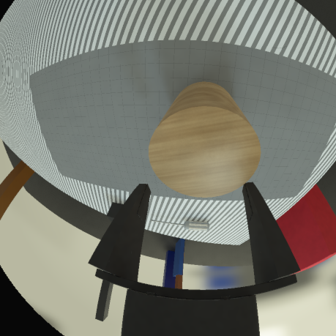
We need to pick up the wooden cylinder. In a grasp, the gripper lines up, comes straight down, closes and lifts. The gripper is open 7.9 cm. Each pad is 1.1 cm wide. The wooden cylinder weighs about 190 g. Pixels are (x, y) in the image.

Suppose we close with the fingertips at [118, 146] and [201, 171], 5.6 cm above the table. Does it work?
No
